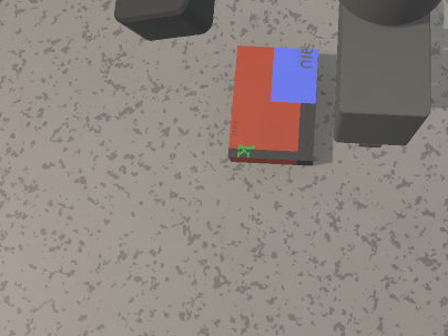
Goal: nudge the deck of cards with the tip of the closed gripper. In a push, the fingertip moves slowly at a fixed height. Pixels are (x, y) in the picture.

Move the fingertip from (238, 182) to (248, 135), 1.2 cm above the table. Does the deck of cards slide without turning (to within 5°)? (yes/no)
no

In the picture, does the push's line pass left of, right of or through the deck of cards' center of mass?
Left of it

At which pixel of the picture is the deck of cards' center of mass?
(275, 105)

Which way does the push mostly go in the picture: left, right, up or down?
up
